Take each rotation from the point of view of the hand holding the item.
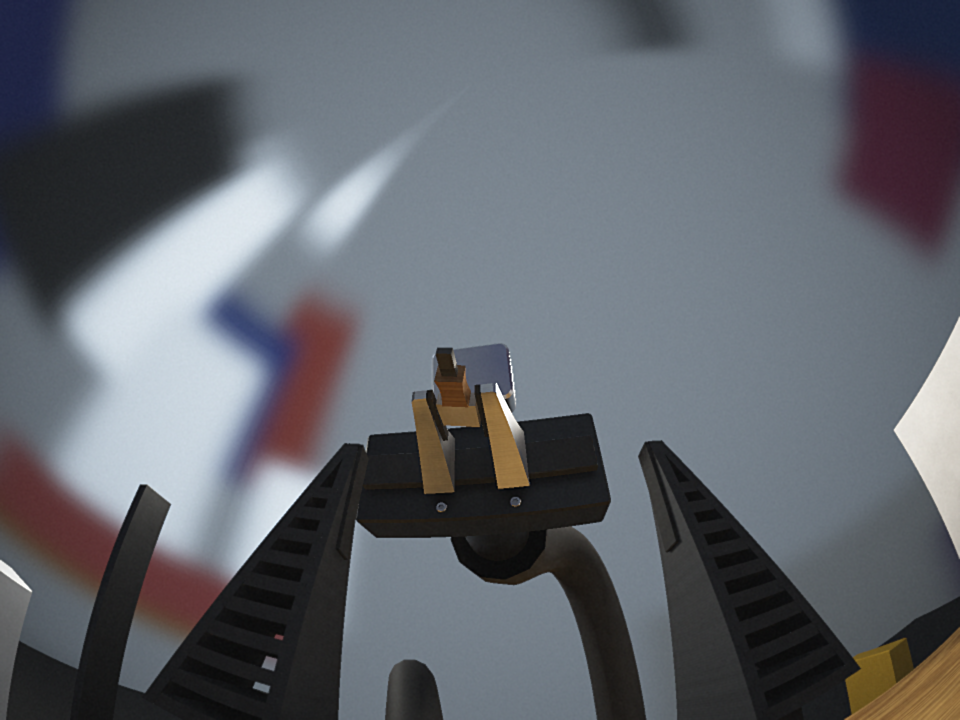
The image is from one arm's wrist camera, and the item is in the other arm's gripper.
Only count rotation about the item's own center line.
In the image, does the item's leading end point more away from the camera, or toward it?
toward
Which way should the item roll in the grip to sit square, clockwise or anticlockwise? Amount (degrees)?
8° clockwise
